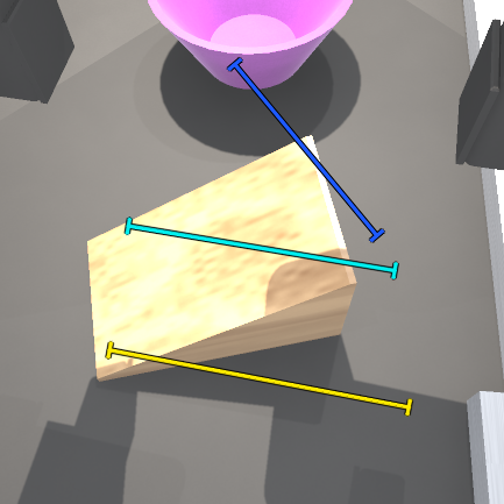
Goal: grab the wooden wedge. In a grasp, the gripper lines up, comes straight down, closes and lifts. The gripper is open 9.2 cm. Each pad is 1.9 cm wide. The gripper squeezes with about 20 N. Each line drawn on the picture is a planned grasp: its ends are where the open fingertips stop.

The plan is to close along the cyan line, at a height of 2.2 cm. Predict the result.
It slips out of the fingers as they lift.
